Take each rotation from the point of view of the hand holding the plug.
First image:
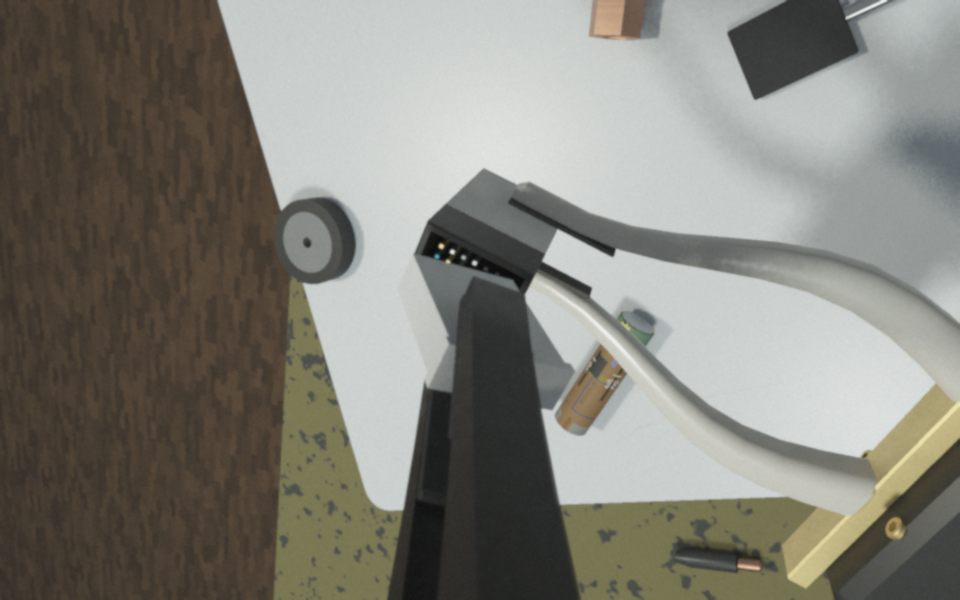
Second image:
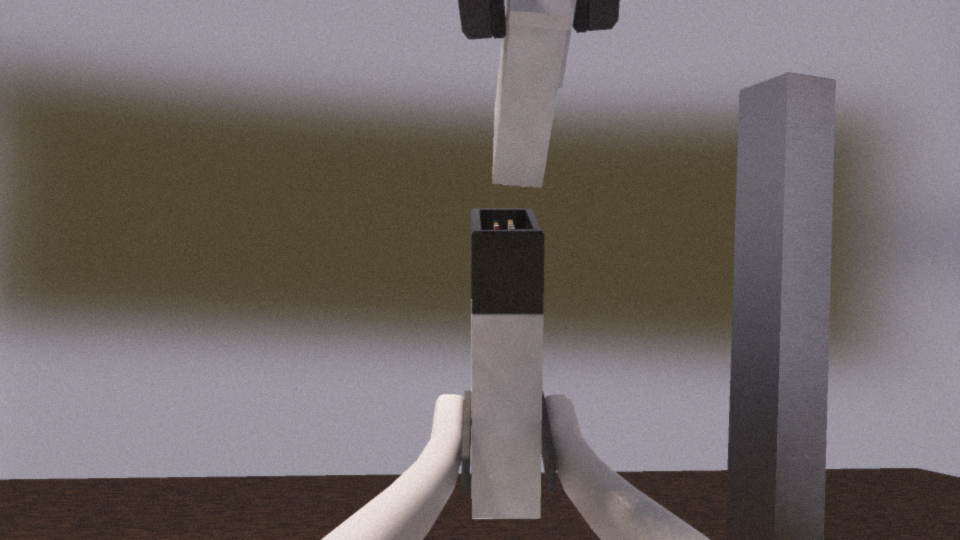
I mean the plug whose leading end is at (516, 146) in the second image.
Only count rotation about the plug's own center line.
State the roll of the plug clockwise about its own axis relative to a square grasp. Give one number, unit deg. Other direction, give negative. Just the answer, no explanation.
4
